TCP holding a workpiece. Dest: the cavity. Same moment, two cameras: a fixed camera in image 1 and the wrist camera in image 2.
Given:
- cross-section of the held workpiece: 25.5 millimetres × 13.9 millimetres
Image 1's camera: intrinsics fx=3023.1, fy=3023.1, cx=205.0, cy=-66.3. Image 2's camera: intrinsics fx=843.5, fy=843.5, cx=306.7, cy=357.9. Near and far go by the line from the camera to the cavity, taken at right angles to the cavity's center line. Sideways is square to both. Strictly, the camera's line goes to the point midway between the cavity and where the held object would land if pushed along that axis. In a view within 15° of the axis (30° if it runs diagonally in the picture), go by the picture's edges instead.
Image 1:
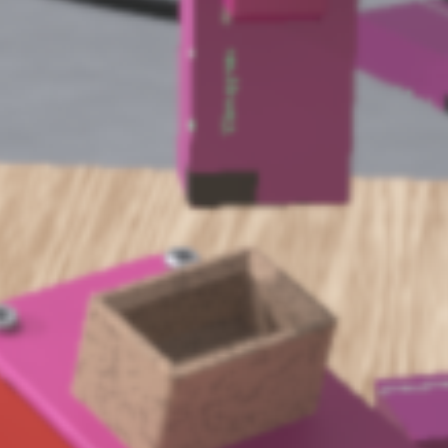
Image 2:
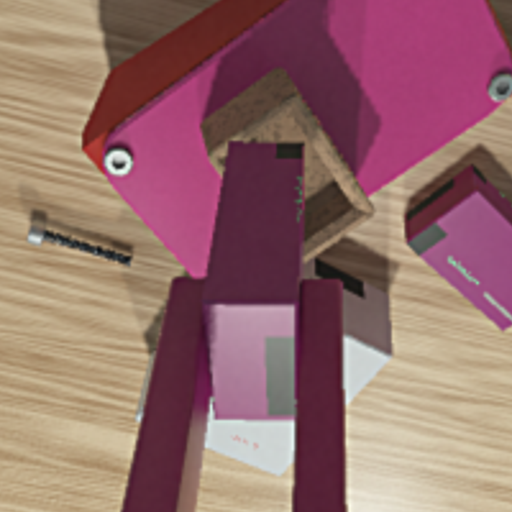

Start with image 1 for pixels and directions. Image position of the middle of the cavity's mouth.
(215, 307)
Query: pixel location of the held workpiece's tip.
(262, 191)
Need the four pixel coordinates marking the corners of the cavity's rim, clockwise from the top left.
(117, 302), (249, 259), (311, 312), (178, 358)
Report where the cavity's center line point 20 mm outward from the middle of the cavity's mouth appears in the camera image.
(238, 203)
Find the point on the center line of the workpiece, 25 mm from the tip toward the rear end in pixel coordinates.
(267, 41)
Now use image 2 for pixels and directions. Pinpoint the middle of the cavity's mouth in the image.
(295, 186)
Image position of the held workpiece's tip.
(268, 199)
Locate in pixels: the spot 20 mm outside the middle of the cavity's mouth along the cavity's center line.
(314, 228)
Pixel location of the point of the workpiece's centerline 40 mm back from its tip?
(255, 335)
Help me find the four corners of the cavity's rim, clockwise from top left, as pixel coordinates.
(229, 159), (291, 115), (356, 211), (299, 250)
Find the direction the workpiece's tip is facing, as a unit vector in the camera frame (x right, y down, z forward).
[0.02, -0.68, 0.73]
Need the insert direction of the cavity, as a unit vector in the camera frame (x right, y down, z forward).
[-0.20, -0.57, 0.79]
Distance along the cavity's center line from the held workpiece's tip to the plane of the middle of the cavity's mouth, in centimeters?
1.68 cm
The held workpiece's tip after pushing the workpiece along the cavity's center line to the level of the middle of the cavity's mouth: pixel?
(255, 165)
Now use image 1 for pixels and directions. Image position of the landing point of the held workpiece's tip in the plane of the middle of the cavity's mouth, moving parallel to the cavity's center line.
(243, 278)
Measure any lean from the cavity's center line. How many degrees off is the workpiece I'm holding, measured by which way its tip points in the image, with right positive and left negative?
10°
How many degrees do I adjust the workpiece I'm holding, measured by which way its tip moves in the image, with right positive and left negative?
-10°
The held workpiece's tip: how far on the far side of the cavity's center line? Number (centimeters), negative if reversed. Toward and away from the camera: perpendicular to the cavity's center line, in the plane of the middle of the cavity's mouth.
0.97
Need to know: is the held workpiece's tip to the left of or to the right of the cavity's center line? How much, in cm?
Right, 0.33 cm
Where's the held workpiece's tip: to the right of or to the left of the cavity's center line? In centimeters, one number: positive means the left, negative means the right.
-0.33
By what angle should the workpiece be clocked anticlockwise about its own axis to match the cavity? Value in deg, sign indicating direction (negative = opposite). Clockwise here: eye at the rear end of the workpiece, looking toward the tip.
32
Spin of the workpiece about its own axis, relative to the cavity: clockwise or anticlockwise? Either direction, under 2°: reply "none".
Clockwise
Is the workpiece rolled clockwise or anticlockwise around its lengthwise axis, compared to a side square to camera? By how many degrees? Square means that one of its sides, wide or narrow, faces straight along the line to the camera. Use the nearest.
Anticlockwise, 10°
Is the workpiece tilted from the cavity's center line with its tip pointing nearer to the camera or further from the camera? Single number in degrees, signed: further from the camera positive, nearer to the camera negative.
-10
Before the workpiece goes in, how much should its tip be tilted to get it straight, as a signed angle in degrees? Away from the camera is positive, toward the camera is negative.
+10°
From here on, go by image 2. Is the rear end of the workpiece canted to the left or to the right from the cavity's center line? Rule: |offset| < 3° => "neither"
Left
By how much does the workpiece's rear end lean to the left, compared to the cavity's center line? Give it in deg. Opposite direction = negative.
14
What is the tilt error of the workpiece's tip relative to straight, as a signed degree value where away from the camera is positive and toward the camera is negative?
-3°
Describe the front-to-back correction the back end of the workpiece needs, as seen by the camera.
Leaning toward the camera
